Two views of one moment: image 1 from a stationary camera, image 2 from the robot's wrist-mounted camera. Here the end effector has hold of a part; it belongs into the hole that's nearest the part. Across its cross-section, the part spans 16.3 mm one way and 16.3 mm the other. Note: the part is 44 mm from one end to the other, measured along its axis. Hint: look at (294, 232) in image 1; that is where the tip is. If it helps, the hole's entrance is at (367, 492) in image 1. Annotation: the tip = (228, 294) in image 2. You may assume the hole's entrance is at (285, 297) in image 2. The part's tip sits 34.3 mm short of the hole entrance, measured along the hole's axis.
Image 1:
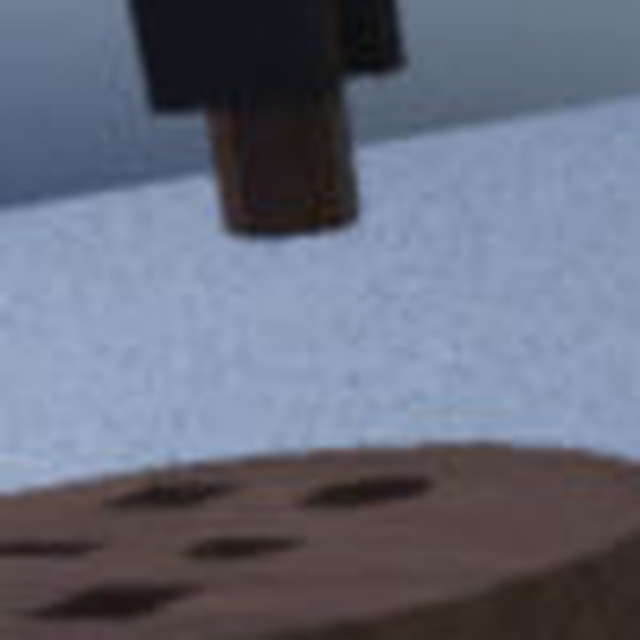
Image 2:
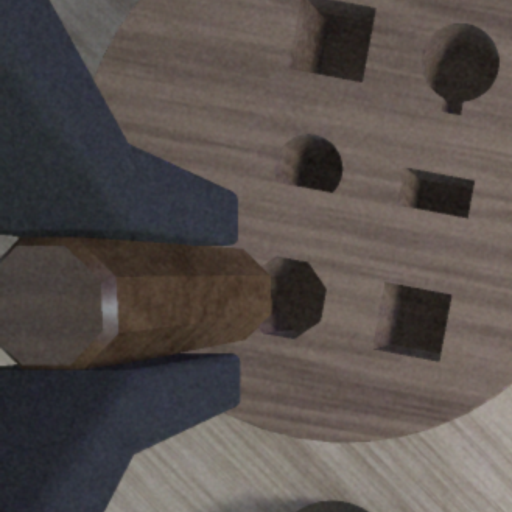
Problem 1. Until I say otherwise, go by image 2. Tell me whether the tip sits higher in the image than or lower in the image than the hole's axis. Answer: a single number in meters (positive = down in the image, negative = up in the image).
-0.0007

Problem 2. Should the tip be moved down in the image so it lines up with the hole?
Yes

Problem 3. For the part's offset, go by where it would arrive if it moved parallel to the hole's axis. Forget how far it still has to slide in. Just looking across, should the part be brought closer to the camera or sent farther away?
farther away

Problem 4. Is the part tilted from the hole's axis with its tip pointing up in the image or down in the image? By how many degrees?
Up, 2°

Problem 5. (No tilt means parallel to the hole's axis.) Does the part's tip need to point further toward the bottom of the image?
Yes

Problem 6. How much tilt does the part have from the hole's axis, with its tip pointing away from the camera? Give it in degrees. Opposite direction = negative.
-1

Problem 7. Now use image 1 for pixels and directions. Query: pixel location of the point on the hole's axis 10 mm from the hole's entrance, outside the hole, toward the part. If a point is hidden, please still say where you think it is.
(355, 416)

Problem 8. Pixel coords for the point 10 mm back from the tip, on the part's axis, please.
(282, 153)

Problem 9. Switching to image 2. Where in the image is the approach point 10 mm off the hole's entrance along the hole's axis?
(266, 297)

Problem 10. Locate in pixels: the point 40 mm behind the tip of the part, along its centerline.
(69, 304)

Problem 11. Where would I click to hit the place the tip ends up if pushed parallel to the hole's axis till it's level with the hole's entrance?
(301, 294)

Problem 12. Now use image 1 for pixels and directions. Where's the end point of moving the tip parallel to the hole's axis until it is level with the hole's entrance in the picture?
(338, 494)
